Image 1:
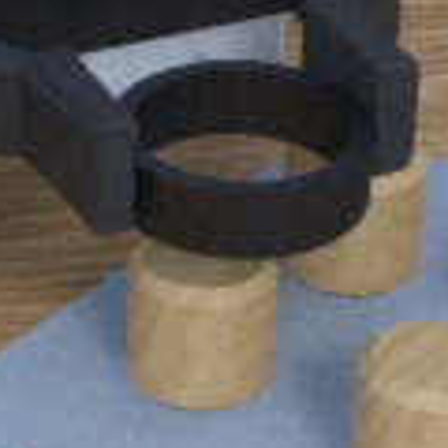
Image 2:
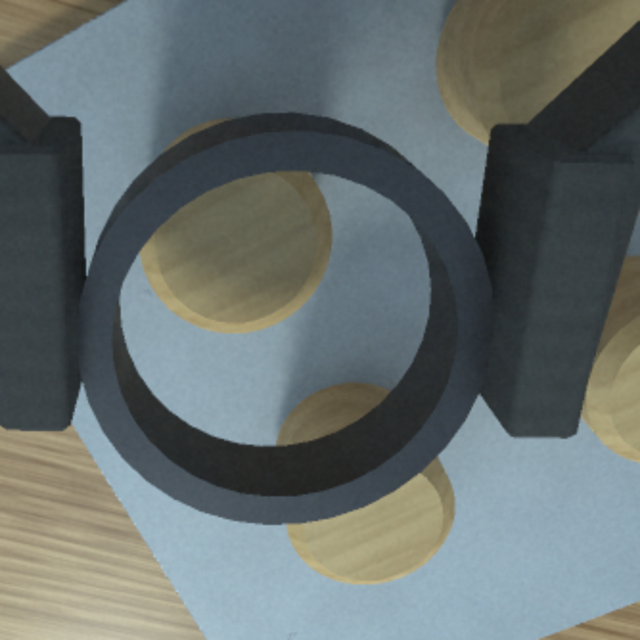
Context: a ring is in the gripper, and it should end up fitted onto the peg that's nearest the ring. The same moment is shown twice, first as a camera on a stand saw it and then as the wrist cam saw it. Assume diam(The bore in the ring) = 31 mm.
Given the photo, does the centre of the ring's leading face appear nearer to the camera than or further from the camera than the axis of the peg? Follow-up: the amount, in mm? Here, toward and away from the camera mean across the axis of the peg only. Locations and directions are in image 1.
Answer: 0.9 mm nearer
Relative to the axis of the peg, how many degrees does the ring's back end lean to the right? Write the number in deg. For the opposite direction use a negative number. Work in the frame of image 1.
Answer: 0
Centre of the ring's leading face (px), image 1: x=238, y=189
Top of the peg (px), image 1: x=203, y=255
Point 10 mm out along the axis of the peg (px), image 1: x=206, y=197
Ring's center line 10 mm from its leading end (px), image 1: x=241, y=130
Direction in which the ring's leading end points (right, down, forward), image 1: [0.04, 0.85, 0.53]
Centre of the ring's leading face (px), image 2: x=274, y=307
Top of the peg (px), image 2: x=236, y=246
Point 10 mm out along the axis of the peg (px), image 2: x=240, y=273
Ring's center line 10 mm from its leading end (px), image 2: x=283, y=343
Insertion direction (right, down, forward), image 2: [0.00, -0.45, 0.89]
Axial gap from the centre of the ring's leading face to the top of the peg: 12.1 mm
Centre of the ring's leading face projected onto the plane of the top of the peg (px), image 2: x=266, y=272
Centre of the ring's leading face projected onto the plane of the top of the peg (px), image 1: x=233, y=260
